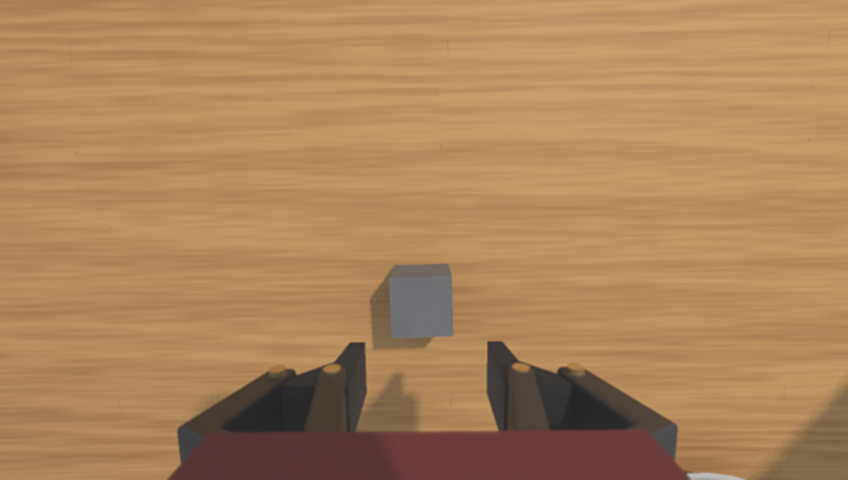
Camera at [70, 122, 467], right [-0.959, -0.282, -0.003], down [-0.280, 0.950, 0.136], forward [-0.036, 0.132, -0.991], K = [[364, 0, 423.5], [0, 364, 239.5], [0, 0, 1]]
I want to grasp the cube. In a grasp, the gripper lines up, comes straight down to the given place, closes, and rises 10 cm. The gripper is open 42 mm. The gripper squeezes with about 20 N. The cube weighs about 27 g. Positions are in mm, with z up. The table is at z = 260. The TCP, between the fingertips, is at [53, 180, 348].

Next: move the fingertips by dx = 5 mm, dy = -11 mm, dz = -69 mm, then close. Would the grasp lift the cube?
Yes
